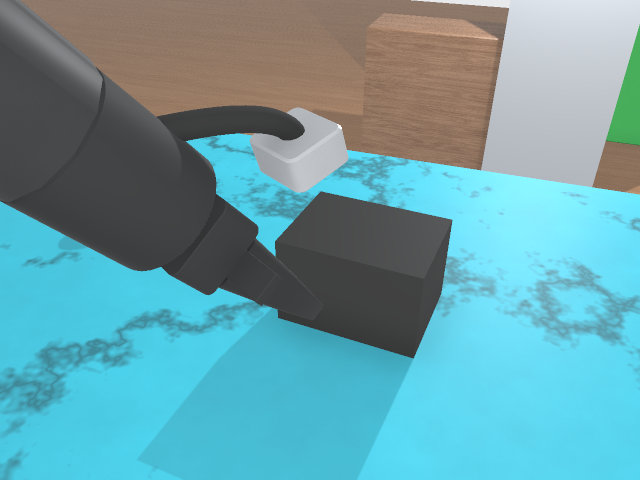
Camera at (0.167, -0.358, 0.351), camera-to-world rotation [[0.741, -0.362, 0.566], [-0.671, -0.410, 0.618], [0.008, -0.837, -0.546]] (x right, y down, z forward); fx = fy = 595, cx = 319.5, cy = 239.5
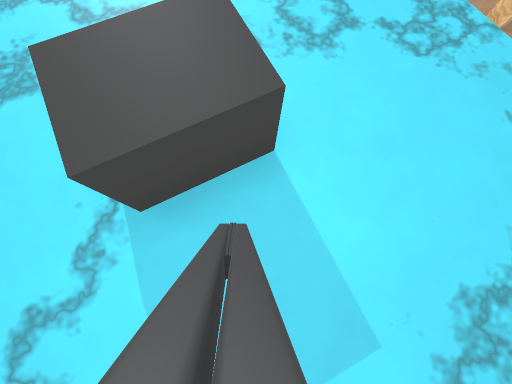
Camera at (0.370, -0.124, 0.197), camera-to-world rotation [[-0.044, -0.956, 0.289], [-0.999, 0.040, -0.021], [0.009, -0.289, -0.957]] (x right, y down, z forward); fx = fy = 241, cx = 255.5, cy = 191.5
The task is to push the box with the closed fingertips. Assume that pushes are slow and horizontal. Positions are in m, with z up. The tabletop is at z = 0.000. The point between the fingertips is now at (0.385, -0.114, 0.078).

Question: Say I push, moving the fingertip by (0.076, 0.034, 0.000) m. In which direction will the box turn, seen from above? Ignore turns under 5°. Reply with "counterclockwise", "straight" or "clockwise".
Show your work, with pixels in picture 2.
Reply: The push goes from (233, 233) to (171, 102).
In picture 2, it goes mostly up.
The center of mass is at (175, 108). Projected to the push's height, it's at (156, 70).
The push's line passes through the center of mass.
Pushing up, through the center of mass, slides it with almost no turn.
Answer: straight
